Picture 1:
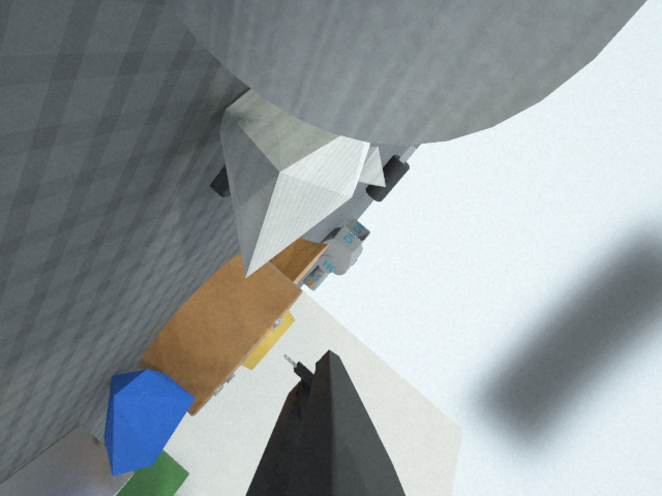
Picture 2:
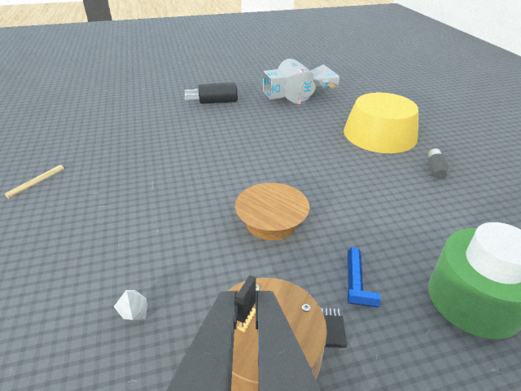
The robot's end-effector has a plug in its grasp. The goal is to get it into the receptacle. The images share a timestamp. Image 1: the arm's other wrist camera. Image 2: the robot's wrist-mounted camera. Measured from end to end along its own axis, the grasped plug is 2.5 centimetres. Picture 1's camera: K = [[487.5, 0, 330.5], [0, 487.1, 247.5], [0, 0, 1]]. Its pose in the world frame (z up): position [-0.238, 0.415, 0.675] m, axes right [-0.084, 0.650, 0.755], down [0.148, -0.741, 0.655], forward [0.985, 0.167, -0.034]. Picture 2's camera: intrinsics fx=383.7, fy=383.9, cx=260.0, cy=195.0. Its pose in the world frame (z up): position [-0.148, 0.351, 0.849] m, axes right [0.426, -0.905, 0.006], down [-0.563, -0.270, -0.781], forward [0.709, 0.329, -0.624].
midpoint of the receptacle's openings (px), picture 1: x=271, y=333
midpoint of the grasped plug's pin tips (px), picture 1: x=284, y=355
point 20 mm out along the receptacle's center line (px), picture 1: x=310, y=367
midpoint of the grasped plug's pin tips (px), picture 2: x=247, y=317
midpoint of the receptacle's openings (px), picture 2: x=247, y=318
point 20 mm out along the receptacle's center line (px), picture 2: x=246, y=294
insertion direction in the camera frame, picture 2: [-0.01, 0.78, 0.62]
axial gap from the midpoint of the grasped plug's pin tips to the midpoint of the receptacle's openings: 9.4 mm
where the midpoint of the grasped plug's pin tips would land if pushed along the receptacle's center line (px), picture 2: x=247, y=328
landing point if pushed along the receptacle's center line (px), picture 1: x=265, y=339
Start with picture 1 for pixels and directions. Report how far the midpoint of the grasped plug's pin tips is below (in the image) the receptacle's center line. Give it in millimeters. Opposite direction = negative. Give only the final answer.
3.1
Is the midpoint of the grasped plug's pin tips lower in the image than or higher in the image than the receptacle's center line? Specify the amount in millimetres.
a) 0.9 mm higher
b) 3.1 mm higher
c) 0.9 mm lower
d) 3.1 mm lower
d
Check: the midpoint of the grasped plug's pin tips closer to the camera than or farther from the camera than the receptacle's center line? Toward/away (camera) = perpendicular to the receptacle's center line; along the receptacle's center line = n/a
closer
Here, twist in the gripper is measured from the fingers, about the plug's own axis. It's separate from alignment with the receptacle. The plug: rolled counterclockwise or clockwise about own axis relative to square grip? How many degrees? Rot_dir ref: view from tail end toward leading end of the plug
clockwise, 26°
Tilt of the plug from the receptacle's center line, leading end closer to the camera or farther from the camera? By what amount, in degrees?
0°
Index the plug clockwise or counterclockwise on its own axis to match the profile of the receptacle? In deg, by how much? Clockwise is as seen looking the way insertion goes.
0°
